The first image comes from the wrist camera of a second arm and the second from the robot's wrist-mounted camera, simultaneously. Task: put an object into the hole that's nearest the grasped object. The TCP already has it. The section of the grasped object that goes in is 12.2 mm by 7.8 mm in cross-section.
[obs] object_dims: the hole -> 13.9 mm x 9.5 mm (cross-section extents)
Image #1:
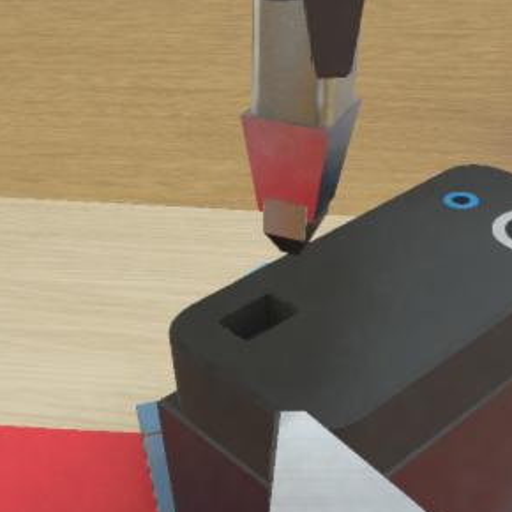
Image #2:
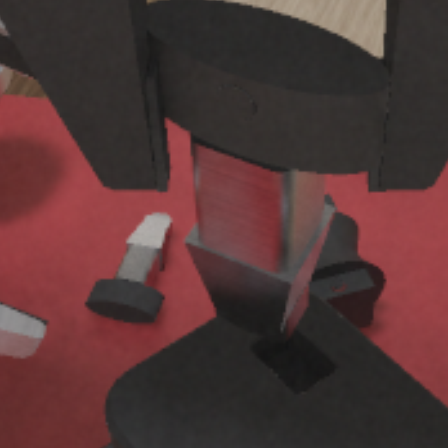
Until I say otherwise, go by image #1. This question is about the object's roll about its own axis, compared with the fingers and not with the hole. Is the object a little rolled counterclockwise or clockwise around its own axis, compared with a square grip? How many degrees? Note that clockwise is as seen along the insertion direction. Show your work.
Across its tip, its midline runs from (285, 245) to (303, 249)
Square in the fingers, that would run from (285, 247) to (304, 247)
So it's rolled about 25° clockwise
Answer: 25° clockwise
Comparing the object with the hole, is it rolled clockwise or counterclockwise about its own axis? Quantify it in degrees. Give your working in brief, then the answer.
Across its tip, its midline runs from (285, 245) to (303, 249)
Matched to the hole, that would run from (288, 243) to (301, 250)
So it's rolled about 25° counterclockwise
Answer: 25° counterclockwise
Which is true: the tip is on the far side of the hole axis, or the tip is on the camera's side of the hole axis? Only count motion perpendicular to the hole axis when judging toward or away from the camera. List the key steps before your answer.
Image #1: tip at (294, 247), hole at (257, 314)
Image #2: tip at (261, 327), hole at (293, 356)
Let g be the gap along the axis, d the offset away from image #1's camera, and s the offset to the right in image #1
s ≈ 7.7 mm
In image #1 it looks 11.7 mm out along the axis: 0.82 g + 0.57 d - 0.02 s = 11.7
In image #2 it looks -5.0 mm across the axis (right is positive): 1.0 d - 0.01 s = -5.0
Solving: g = 17.9 mm, d = -4.9 mm
Answer: Camera's side
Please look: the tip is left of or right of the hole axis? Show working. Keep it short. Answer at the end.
Tip at (294, 247), hole at (257, 314)
Gap along the axis ≈ 17.9 mm
Pushed straight in, it lands at (297, 327)
Its miss has a component of 39.3 px right
Scale that way ≈ 5.13 px/mm
Offset = 39.3 / 5.13 = 7.7 mm
Answer: Right
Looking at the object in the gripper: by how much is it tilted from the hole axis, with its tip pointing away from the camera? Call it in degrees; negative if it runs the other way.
-1
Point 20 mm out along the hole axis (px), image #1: (251, 225)
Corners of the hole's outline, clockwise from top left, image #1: (215, 320), (267, 291), (299, 309), (247, 340)
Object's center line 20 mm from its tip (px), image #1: (300, 141)
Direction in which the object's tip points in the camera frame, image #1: [-0.03, 0.80, 0.59]
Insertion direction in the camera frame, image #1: [0.05, 0.79, 0.61]
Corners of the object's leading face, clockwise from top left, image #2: (251, 313), (281, 325), (272, 341), (241, 329)
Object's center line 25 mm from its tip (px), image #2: (261, 228)
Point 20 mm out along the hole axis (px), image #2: (293, 283)
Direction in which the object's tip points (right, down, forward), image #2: [-0.02, 0.69, 0.72]
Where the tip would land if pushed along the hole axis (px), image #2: (263, 390)
